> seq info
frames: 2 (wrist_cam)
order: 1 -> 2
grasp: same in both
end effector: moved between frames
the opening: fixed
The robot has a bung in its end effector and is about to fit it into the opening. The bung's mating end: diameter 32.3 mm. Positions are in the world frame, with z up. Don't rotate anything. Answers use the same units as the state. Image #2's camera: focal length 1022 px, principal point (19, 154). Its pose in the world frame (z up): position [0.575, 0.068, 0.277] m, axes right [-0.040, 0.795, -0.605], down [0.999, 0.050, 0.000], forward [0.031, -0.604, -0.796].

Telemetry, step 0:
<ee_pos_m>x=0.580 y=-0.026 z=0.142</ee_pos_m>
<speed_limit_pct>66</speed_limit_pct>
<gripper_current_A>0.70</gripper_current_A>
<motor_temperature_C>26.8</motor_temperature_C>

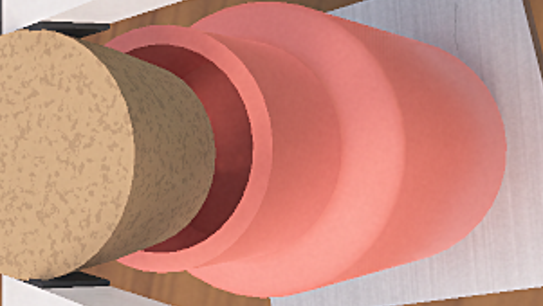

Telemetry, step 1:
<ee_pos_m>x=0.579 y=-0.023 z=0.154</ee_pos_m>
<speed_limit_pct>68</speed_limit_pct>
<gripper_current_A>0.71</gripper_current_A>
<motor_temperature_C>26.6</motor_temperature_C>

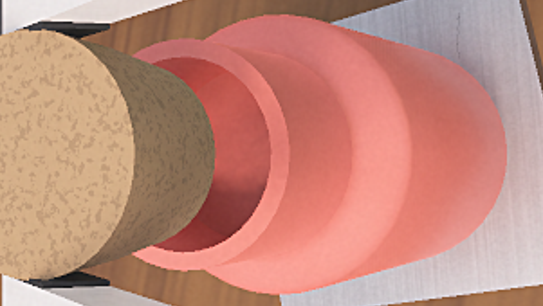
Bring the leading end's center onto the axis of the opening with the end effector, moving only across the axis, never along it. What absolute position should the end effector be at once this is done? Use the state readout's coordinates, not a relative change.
x=0.579 y=-0.023 z=0.154

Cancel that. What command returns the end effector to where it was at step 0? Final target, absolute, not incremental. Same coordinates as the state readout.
x=0.580 y=-0.026 z=0.142

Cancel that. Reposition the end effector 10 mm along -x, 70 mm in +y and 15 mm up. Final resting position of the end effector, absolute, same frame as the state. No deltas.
x=0.569 y=0.047 z=0.169

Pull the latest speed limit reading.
68%
